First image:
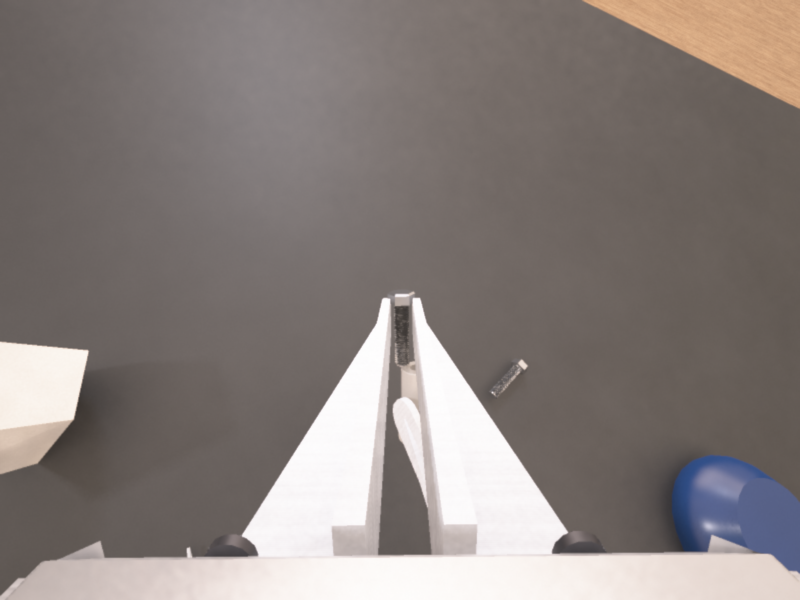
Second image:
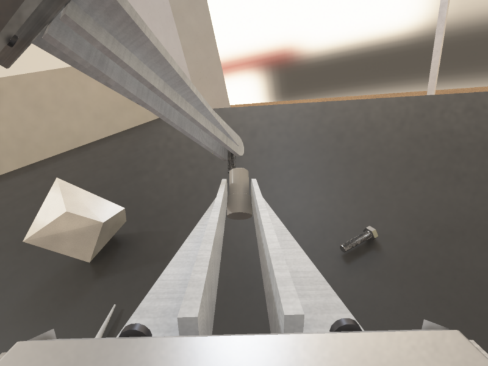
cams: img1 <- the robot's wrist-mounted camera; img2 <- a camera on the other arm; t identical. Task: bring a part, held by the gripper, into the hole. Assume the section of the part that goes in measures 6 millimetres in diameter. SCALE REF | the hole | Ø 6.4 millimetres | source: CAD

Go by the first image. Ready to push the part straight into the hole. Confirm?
Not yet. Shift the part 6 mm to the right. Then push it straight in.
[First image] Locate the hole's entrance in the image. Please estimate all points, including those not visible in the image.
[417, 367]
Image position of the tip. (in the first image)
[402, 363]
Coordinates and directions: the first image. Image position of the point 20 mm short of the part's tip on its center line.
[401, 317]
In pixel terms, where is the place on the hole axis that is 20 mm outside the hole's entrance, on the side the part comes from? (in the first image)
[417, 320]
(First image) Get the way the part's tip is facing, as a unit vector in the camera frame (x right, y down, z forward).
[0.01, 0.97, 0.26]
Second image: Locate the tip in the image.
[231, 172]
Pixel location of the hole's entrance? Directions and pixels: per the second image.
[238, 171]
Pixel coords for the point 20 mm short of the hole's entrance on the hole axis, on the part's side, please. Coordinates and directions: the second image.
[238, 147]
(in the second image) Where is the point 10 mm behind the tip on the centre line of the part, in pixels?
[231, 160]
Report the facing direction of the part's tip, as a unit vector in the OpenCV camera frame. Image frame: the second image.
[0.02, 0.91, -0.41]
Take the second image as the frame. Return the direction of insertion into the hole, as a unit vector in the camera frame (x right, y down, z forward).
[0.02, 0.91, -0.41]
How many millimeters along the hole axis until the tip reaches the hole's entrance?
1 mm
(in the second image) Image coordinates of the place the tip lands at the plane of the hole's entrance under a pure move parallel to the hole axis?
[231, 174]
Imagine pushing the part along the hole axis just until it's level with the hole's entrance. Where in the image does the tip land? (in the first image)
[402, 367]
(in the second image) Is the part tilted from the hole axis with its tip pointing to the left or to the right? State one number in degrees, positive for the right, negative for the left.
0
